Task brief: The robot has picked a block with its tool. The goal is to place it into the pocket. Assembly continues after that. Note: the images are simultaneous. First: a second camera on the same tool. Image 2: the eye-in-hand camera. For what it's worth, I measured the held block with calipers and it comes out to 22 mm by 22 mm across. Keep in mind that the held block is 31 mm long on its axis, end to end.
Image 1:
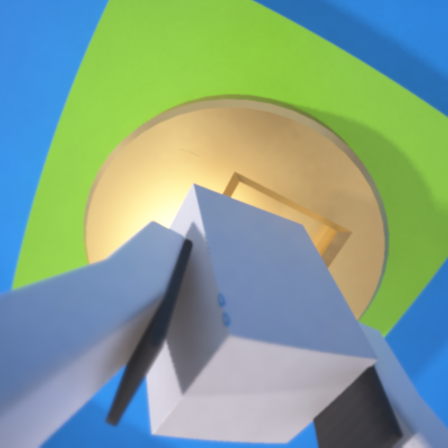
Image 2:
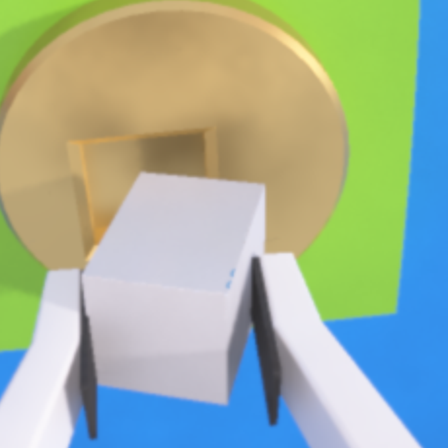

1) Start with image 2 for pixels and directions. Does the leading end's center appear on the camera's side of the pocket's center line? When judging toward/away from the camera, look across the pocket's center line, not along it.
No

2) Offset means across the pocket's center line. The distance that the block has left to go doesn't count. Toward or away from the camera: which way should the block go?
Toward the camera

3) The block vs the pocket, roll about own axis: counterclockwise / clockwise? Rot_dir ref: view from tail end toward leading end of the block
Clockwise

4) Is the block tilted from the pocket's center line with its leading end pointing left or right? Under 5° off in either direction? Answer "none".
Right

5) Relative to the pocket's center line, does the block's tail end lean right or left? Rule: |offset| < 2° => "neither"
Left

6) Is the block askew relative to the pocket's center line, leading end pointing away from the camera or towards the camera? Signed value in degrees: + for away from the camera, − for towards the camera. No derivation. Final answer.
3

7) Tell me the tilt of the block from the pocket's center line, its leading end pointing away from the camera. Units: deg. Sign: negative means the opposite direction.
3
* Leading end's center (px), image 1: (221, 253)
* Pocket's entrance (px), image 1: (263, 256)
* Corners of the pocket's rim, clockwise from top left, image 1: (239, 184), (339, 235), (283, 316), (190, 273)
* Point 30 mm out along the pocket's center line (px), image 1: (261, 354)
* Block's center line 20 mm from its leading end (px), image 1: (245, 338)
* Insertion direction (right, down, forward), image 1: [0.02, -0.34, 0.94]
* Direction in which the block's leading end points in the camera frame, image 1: [-0.24, -0.50, 0.83]
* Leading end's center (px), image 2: (203, 231)
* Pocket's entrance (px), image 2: (147, 196)
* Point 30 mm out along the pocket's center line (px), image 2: (155, 299)
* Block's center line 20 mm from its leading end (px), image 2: (175, 298)
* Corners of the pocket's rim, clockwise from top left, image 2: (78, 150), (205, 137), (212, 240), (94, 251)
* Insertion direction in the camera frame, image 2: [-0.02, -0.60, 0.80]
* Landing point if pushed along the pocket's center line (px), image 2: (198, 199)
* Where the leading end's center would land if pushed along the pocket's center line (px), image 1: (225, 229)

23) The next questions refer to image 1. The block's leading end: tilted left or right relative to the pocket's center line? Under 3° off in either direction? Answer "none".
Left
